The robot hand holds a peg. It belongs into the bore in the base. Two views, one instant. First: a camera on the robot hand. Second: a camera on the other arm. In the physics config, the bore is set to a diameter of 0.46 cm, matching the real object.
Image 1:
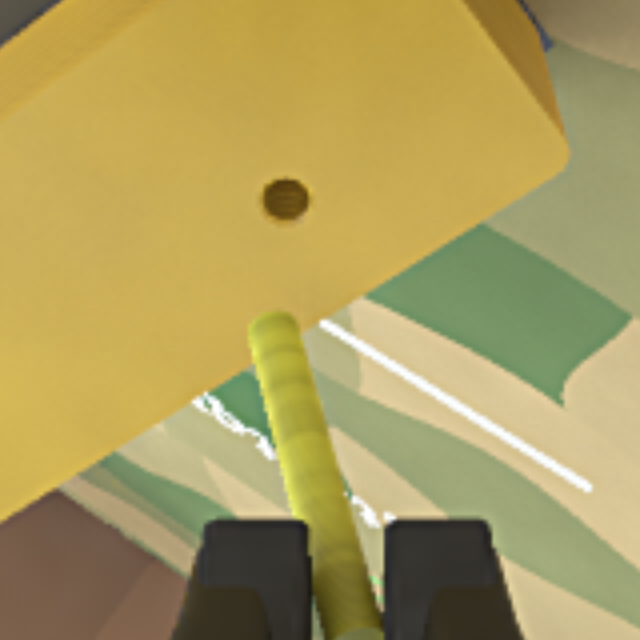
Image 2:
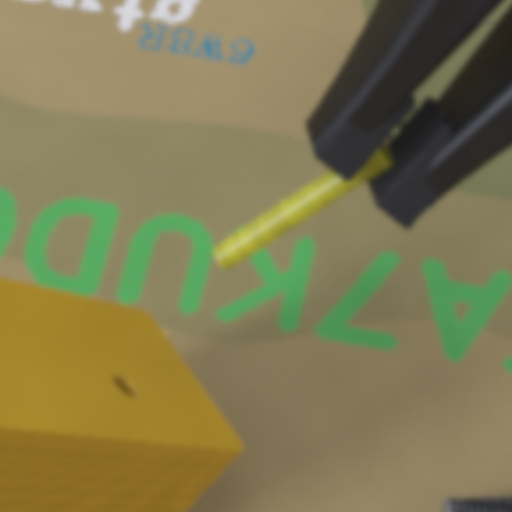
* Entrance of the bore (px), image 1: (286, 202)
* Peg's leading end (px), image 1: (273, 329)
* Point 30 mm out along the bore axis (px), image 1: (273, 388)
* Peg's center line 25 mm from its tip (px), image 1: (340, 581)
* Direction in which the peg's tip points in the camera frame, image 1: [-0.23, -0.69, 0.69]
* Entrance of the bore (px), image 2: (125, 385)
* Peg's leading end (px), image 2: (221, 258)
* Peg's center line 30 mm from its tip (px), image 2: (383, 153)
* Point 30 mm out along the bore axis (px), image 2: (240, 248)
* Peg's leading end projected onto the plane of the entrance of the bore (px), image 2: (123, 375)
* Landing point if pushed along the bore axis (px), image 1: (284, 174)
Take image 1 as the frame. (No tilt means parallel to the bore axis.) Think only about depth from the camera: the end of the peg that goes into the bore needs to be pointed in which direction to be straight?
Away from the camera
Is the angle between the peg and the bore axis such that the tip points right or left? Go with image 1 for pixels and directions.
Left
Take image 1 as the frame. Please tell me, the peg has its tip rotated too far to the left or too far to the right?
Too far to the left.
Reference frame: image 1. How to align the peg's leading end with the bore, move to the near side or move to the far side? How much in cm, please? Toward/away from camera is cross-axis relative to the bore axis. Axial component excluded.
Far side, 0.3 cm
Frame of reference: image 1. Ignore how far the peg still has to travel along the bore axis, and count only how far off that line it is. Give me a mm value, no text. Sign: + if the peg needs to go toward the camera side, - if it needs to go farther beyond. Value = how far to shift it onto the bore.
-3
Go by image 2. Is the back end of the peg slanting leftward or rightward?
It slants rightward.
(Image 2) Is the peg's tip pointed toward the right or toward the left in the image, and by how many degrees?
Toward the left, 16°
